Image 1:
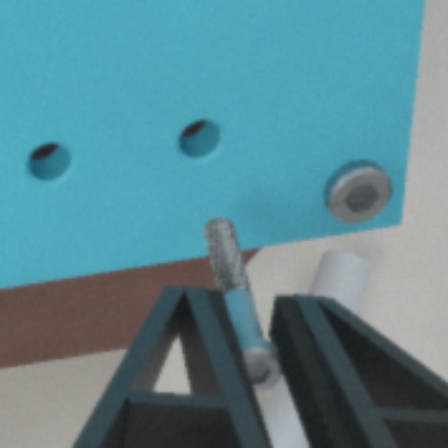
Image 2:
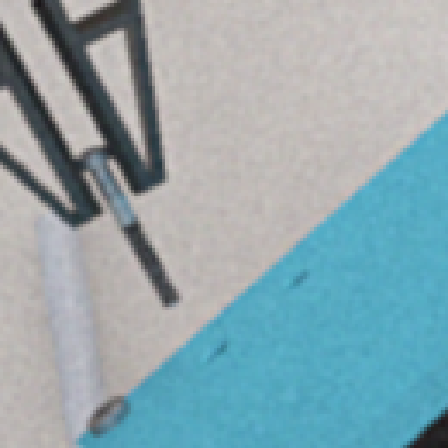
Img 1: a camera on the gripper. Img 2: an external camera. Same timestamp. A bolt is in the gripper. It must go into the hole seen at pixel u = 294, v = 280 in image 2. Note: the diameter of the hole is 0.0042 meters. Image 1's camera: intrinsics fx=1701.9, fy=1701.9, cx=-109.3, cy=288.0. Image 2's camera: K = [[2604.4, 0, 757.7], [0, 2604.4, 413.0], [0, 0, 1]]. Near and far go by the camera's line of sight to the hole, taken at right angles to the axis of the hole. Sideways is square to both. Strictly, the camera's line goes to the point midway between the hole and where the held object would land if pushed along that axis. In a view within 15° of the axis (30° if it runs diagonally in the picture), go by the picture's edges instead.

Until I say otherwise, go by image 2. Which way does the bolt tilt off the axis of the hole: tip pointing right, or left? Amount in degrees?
Left, 11°
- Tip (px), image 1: (218, 229)
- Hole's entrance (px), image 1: (50, 164)
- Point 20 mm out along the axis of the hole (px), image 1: (103, 276)
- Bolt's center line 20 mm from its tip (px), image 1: (247, 342)
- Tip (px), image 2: (172, 303)
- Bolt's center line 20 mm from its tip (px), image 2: (105, 180)
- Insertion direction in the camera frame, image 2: [0.55, 0.73, 0.41]
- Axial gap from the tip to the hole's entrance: 7.8 mm
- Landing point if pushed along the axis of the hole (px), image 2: (207, 344)
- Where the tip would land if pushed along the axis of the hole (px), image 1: (194, 188)
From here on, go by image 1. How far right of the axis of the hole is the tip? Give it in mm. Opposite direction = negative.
11.2
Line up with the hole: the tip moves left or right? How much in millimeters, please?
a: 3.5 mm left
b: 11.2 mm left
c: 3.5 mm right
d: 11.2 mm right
b
